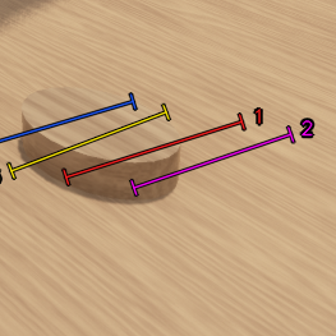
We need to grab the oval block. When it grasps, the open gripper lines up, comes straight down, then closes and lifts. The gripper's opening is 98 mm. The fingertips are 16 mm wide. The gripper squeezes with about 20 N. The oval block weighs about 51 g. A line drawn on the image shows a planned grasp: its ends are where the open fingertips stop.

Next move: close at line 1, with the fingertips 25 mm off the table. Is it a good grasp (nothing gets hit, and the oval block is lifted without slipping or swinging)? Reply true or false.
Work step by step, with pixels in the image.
Open fingertips: (66, 177) and (241, 121)
Way in: clear.
Between the pads: nothing. They close 5 mm short of it.
Answer: false
